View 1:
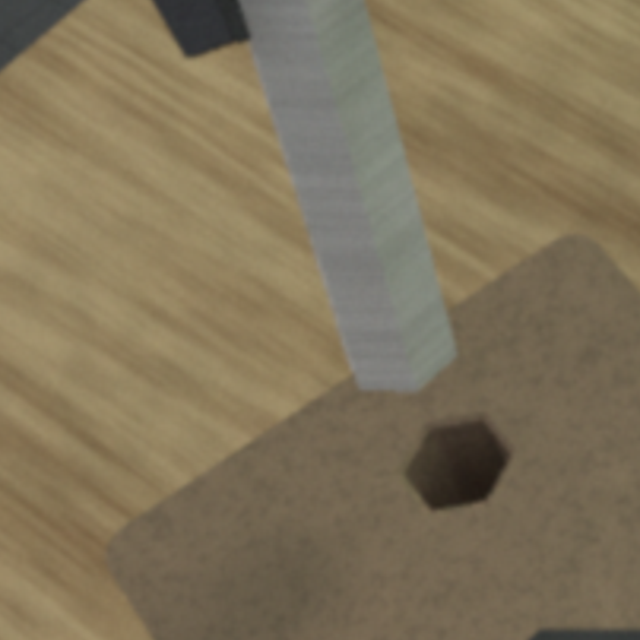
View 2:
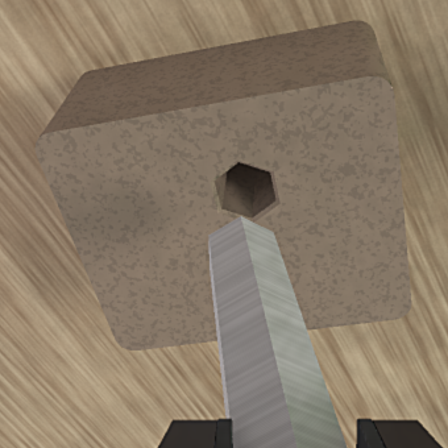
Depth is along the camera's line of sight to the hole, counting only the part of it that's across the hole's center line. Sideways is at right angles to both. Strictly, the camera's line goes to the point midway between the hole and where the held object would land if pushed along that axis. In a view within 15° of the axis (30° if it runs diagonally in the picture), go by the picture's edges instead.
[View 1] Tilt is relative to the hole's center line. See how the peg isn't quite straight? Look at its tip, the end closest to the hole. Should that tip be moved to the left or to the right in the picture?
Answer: Right
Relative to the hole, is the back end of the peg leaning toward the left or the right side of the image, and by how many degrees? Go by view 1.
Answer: Toward the right side, 9 degrees
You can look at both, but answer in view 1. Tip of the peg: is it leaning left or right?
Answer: Left.
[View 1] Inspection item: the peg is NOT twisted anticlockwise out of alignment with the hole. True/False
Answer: True
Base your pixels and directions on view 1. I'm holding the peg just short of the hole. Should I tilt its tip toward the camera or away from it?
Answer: Away from the camera.
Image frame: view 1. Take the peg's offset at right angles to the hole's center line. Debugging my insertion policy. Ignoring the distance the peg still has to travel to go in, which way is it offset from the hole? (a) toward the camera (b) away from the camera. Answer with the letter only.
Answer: b
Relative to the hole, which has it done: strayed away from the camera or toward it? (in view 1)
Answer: away
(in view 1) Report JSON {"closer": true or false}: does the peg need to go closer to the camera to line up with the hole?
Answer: {"closer": true}
